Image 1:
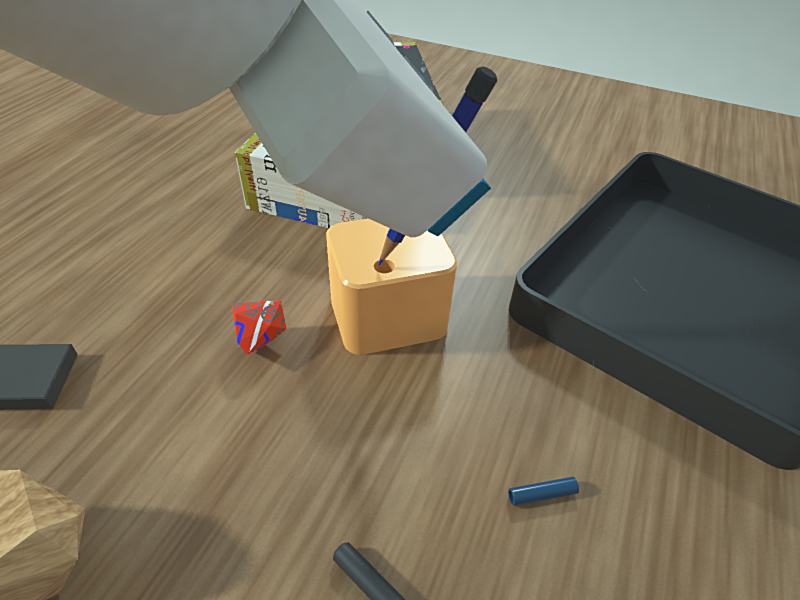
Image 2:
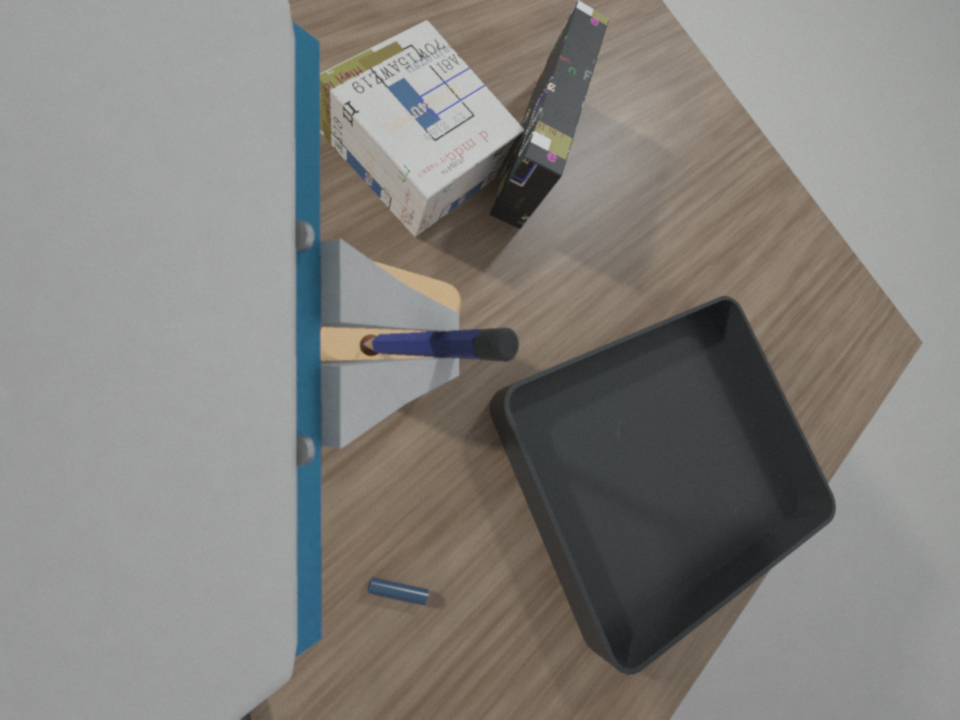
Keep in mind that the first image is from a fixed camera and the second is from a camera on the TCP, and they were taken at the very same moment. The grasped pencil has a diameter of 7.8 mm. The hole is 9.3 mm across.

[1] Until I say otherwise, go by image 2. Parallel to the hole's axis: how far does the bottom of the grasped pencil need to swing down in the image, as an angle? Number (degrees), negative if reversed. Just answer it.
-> +12
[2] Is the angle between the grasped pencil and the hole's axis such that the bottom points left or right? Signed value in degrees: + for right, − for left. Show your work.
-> Bottom at (364,344)
50 mm back along its center line: (421,344)
If it were straight, that would be at (372,303)
The difference has a component of 52.4 px right
At about 3.4 px/mm, that's 52.4 / 3.4 = 15.4 mm
Its upper end leans asin(15.4 / 50) = 18° that way, so its bottom points left
=> -18
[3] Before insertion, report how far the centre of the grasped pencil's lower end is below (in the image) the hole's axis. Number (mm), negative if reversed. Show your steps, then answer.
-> Bottom at (364,344), hole at (371,345)
Gap along the axis ≈ 2.2 mm
Pushed straight in, it lands at (364,345)
Its miss has a component of 0.7 px down in the image
Scale that way ≈ 2.41 px/mm
Offset = 0.7 / 2.41 = 0.3 mm
=> +0.3
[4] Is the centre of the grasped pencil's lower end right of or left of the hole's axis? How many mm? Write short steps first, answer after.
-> Bottom at (364,344), hole at (371,345)
Gap along the axis ≈ 2.2 mm
Pushed straight in, it lands at (364,345)
Its miss has a component of 7.1 px left
Scale that way ≈ 2.56 px/mm
Offset = 7.1 / 2.56 = 2.8 mm
=> 2.8 mm left
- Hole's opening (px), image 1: (384,266)
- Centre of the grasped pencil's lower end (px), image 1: (378,264)
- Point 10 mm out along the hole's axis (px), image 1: (384,248)
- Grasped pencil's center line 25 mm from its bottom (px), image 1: (402,223)
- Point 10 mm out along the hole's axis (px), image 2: (372,339)
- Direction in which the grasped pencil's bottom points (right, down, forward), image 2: [-0.56, -0.02, 0.83]
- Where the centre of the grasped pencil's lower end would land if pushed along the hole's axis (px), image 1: (378,268)
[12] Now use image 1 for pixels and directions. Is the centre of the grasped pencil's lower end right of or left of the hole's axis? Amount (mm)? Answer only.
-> 2.4 mm left
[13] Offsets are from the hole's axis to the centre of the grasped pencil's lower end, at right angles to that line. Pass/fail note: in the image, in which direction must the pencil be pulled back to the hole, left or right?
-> Right
